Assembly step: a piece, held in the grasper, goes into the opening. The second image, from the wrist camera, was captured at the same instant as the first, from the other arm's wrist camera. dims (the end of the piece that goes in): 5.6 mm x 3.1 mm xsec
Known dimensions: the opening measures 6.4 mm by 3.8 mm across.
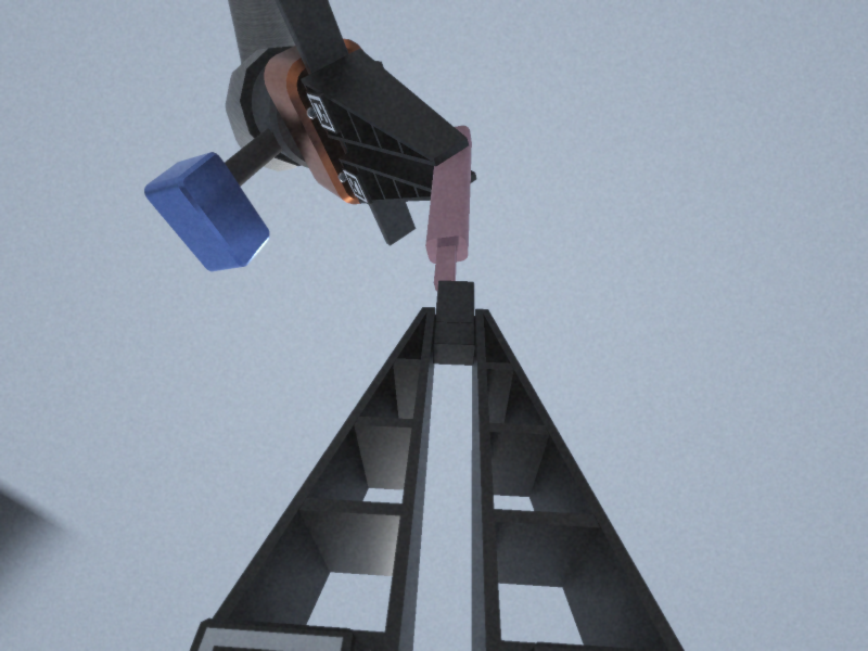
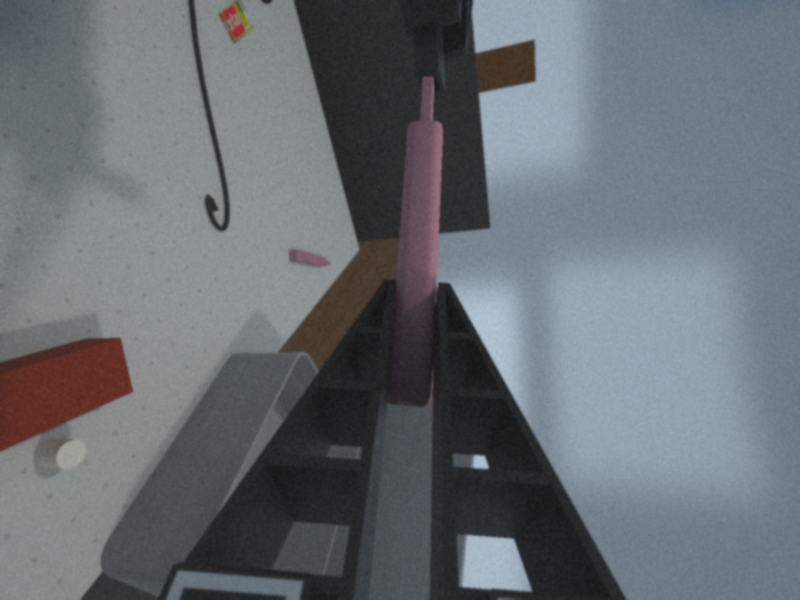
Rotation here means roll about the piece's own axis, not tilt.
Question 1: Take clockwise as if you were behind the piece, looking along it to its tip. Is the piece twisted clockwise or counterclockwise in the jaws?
Counterclockwise
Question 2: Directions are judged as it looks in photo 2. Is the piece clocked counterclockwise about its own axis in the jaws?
Yes
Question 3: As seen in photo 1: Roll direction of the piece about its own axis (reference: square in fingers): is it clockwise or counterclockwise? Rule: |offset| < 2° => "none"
Clockwise
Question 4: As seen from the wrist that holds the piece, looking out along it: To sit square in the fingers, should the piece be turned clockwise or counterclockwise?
Clockwise
